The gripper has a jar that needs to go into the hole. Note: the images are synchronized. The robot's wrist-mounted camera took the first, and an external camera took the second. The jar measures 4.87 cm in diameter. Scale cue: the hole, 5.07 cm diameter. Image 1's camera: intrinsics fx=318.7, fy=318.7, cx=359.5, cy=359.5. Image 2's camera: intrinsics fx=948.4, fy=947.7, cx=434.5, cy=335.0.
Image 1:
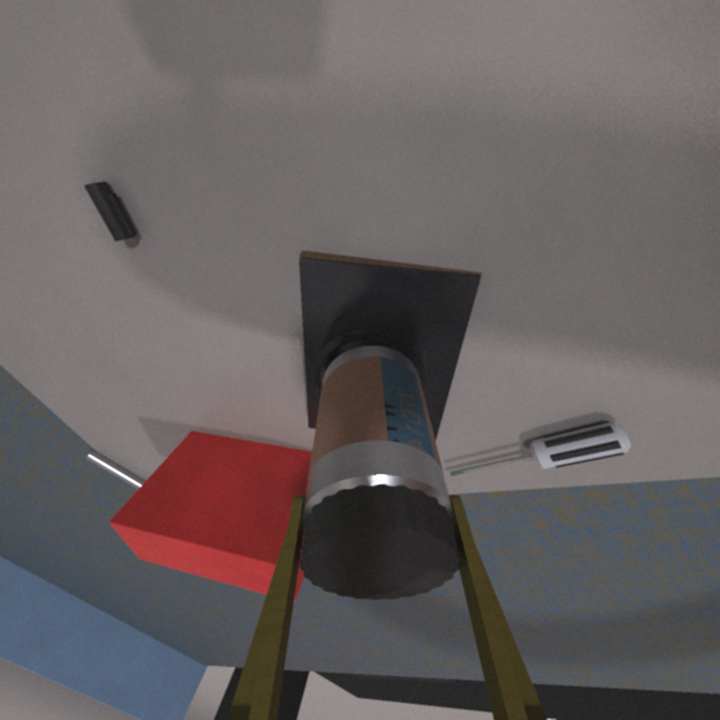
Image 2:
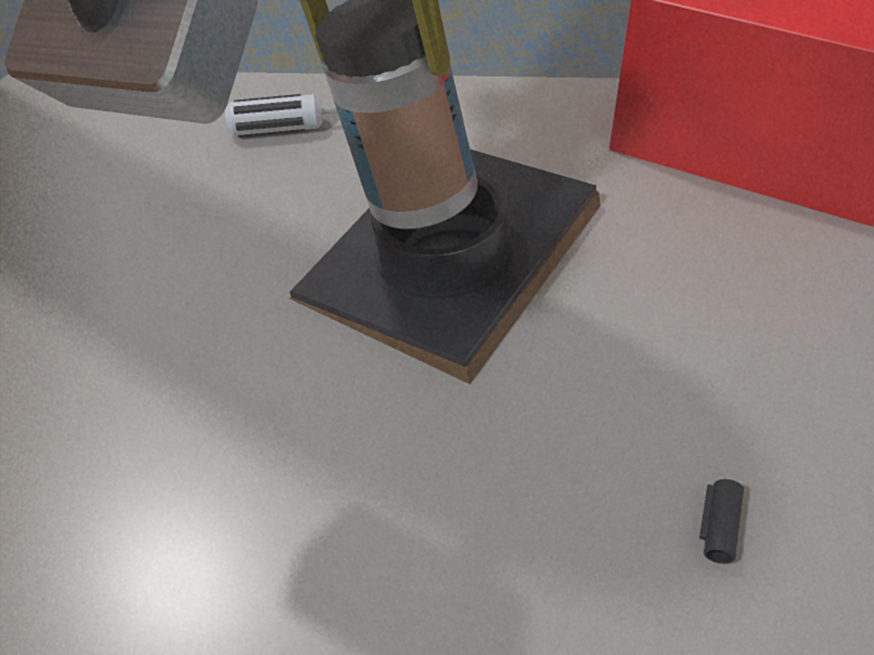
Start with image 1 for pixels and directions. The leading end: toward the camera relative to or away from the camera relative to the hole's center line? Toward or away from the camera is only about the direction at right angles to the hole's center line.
Toward

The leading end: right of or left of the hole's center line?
Right

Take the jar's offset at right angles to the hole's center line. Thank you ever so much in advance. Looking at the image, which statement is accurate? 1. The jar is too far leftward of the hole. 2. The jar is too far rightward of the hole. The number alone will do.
2

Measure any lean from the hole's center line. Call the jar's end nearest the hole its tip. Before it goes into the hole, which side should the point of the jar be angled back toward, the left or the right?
It should be angled back toward the right.

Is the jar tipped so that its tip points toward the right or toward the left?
Its tip points toward the left.
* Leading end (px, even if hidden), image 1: (371, 384)
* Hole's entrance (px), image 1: (369, 381)
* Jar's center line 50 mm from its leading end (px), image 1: (374, 466)
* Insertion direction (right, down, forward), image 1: [0.14, -0.56, 0.82]
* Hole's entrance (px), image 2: (439, 207)
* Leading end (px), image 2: (424, 197)
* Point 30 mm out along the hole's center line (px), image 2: (431, 154)
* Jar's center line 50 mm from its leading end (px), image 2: (396, 97)
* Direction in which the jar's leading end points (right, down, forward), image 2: [0.22, 0.71, 0.67]
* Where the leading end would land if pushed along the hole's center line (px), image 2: (427, 216)
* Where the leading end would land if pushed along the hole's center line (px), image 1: (373, 371)

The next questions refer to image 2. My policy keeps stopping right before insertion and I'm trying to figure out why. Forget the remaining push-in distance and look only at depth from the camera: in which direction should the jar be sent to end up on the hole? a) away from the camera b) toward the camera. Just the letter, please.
a

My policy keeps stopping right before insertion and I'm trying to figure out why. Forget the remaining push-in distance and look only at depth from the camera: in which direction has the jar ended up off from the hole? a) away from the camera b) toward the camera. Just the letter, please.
b
